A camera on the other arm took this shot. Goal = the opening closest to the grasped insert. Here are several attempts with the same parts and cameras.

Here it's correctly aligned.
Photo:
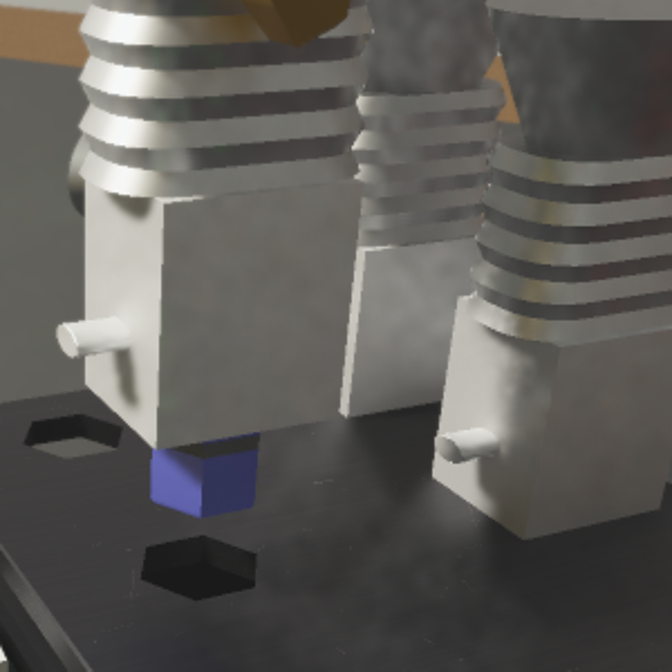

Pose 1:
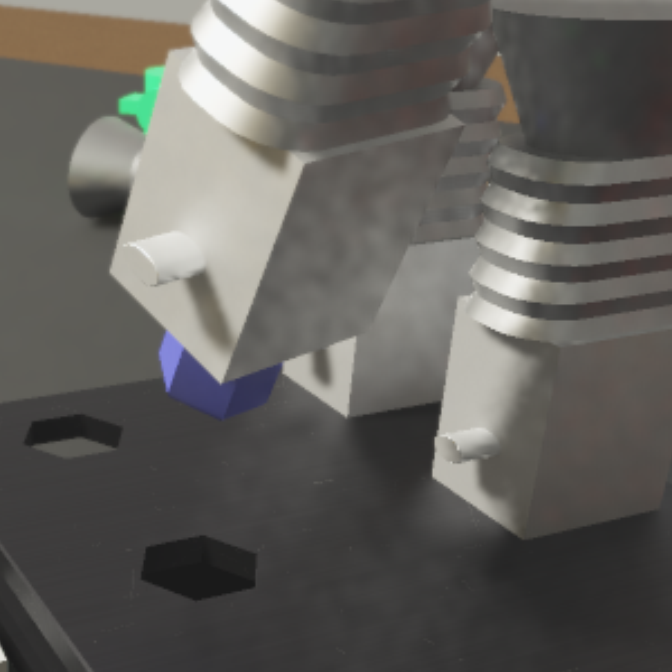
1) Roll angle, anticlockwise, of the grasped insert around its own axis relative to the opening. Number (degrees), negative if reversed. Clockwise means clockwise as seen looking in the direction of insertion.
+16

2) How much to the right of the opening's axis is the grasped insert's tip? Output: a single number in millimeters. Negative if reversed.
0

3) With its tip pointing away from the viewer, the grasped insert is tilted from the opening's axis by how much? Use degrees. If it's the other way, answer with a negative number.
+17

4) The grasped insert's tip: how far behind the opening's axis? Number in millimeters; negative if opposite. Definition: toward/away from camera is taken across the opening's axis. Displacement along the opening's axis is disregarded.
+5

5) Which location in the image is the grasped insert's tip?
(211, 382)

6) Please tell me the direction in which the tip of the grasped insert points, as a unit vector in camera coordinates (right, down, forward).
[-0.21, 0.66, 0.72]

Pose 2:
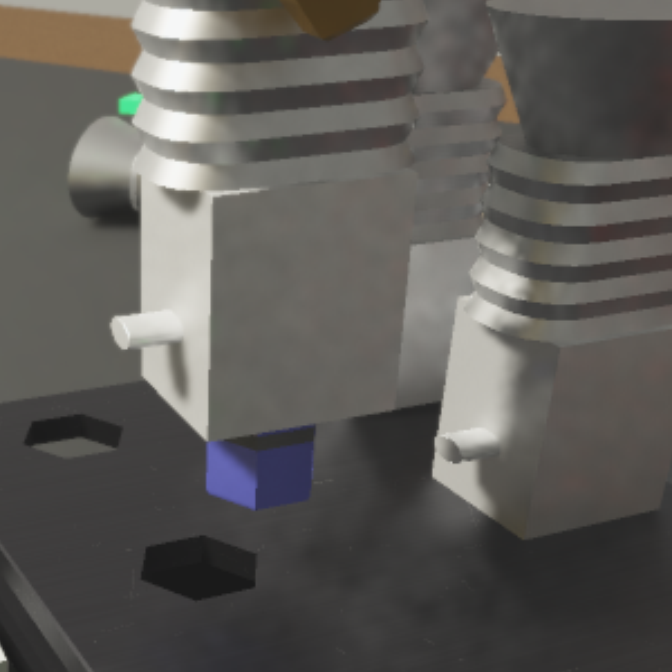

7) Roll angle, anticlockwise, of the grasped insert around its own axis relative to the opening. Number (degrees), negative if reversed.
-4

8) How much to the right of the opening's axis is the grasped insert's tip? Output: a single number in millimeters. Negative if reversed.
+7

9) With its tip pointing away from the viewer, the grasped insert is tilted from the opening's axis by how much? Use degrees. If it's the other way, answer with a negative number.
+1

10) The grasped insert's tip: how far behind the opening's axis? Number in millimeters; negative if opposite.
+2

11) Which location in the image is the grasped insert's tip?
(260, 484)

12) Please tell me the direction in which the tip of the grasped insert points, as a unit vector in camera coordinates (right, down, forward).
[0.02, 0.87, 0.49]

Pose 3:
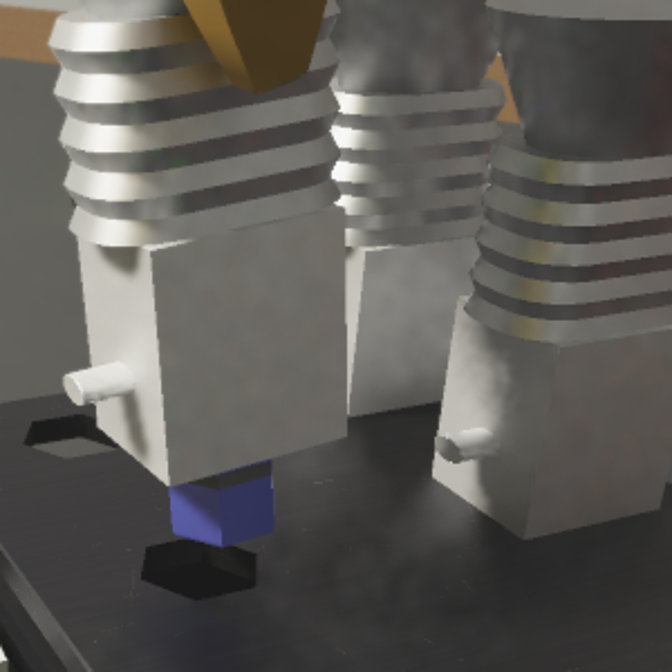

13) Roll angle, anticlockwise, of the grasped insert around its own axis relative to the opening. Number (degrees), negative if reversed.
0

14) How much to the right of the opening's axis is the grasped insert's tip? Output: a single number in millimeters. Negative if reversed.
+3

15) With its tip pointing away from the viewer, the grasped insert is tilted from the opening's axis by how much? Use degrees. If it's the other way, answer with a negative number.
0

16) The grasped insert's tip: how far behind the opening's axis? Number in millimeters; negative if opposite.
+1

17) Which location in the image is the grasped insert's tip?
(224, 520)

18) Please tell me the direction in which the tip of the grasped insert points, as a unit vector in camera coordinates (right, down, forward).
[0.10, 0.88, 0.47]

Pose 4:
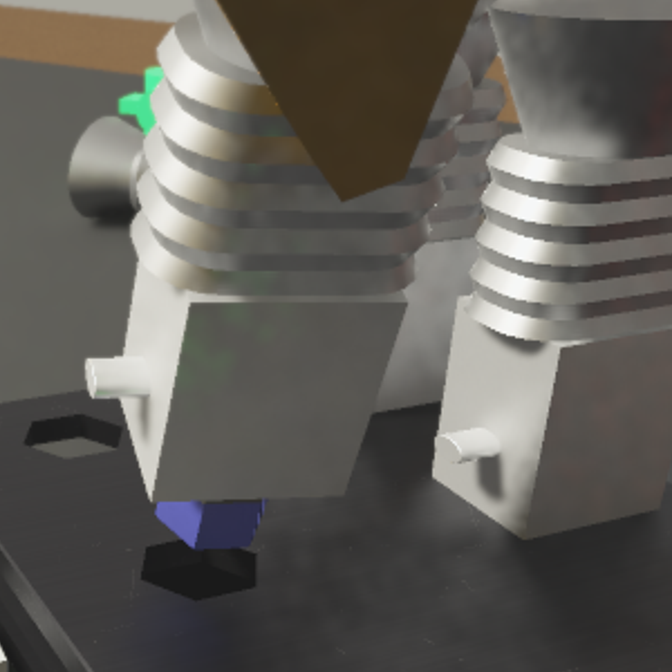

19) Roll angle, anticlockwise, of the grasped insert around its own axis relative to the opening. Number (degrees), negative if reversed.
-12

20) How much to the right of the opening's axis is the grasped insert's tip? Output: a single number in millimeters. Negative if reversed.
+1

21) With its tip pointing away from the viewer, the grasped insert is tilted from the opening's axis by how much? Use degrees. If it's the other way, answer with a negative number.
+14

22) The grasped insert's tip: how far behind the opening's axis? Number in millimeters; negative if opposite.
+3

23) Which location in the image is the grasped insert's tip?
(209, 515)

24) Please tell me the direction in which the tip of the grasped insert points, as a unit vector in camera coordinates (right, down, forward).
[-0.12, 0.72, 0.69]

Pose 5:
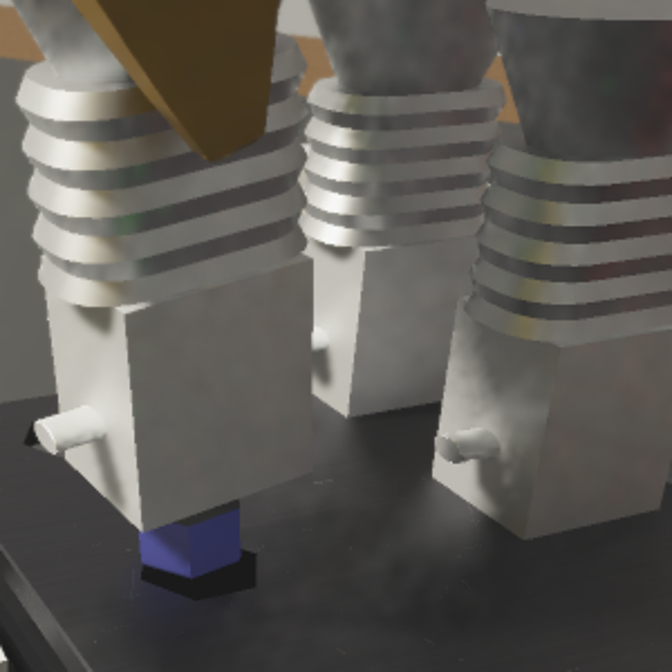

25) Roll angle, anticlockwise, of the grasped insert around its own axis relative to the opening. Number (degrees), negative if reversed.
+4

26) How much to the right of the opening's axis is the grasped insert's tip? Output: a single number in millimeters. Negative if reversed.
-1

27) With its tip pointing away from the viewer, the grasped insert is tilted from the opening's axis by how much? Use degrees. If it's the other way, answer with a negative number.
+5

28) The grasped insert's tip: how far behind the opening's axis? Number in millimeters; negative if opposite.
+3

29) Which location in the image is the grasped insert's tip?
(190, 547)

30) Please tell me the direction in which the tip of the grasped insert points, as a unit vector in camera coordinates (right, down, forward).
[0.09, 0.83, 0.55]

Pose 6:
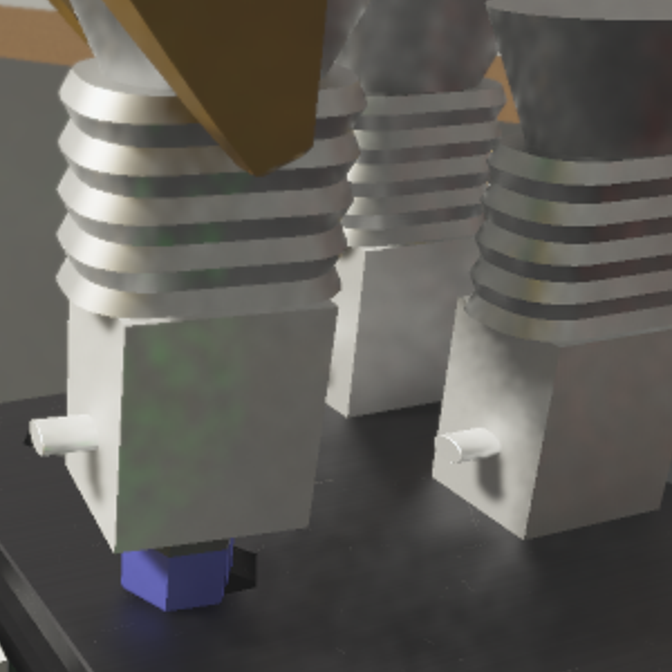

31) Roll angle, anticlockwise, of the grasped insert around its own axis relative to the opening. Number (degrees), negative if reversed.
-6

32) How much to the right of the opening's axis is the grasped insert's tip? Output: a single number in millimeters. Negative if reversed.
-3

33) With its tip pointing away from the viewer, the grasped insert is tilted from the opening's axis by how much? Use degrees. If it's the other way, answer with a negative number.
+3

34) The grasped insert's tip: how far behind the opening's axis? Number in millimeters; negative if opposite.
-5

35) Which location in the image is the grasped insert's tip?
(176, 580)

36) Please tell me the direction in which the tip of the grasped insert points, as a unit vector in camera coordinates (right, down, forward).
[-0.03, 0.84, 0.54]

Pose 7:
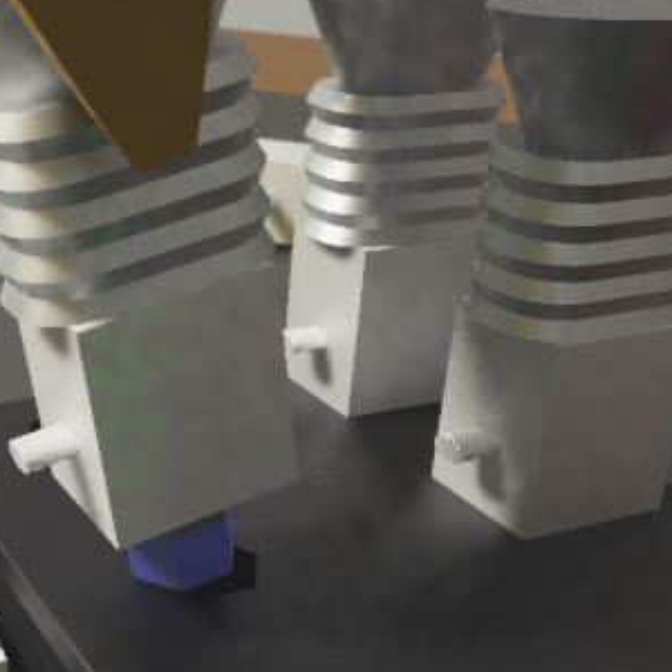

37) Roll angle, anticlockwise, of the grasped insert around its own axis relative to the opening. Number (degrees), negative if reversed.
0

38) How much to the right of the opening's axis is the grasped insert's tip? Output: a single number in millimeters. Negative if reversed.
-2

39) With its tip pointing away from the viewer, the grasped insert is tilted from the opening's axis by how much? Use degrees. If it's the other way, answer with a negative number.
+6

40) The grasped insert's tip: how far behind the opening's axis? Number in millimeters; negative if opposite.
-1

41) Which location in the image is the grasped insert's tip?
(184, 559)

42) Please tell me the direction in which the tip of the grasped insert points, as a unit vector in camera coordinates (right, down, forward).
[0.17, 0.82, 0.55]
